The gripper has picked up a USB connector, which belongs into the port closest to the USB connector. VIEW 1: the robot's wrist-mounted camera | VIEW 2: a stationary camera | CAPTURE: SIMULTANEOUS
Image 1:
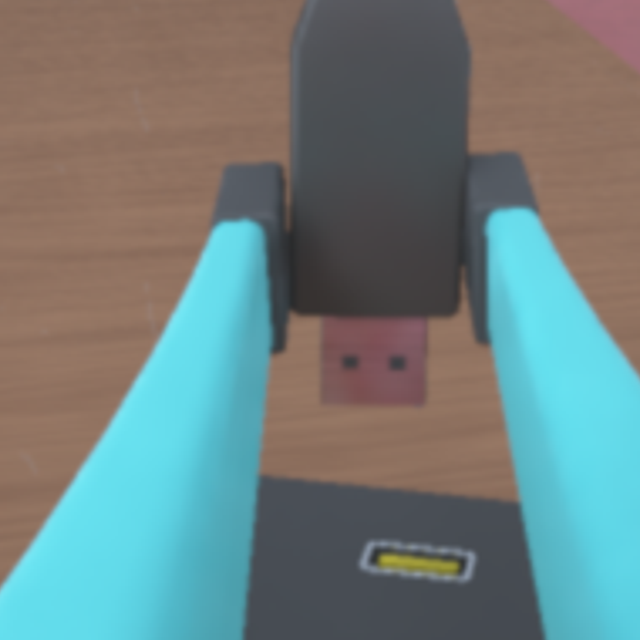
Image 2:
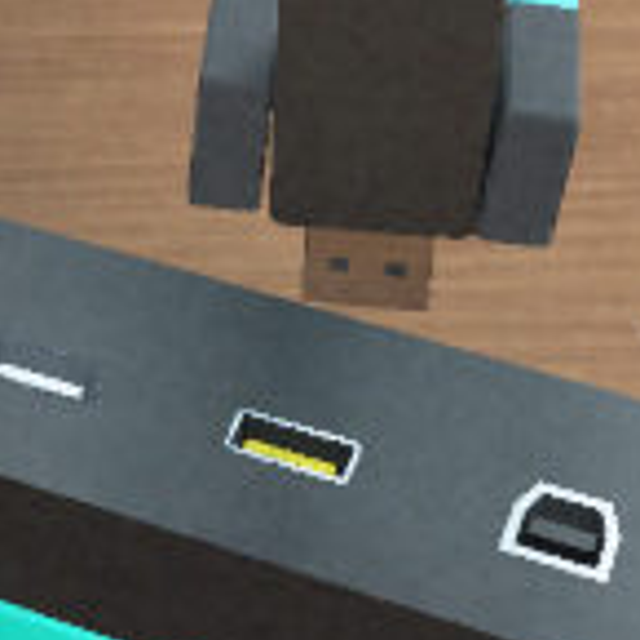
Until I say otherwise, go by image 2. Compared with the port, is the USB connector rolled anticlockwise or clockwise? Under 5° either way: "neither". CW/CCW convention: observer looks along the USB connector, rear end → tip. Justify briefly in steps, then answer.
Across its tip, its midline runs from [302, 286] to [428, 297]
Matched to the port, that would run from [305, 276] to [426, 307]
So it's rolled about 13° anticlockwise
So: anticlockwise
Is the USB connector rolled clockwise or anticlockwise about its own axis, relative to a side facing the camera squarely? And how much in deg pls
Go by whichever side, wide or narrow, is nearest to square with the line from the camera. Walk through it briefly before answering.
Across its tip, its midline runs from [302, 286] to [428, 297]
Square to the camera, that would run from [302, 286] to [428, 297]
So it's rolled about 0°
So: 0°
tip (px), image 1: [372, 397]
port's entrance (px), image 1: [417, 561]
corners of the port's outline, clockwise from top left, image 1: [372, 544], [470, 555], [464, 578], [363, 567]
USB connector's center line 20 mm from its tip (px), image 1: [376, 236]
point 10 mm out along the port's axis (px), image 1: [417, 489]
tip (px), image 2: [365, 291]
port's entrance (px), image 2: [292, 445]
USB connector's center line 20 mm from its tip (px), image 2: [378, 139]
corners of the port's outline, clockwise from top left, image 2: [243, 412], [356, 446], [343, 480], [228, 444]
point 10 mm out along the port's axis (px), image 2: [300, 381]
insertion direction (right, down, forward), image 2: [0.06, 0.70, 0.71]
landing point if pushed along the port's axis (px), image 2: [343, 445]
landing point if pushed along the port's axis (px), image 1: [375, 566]
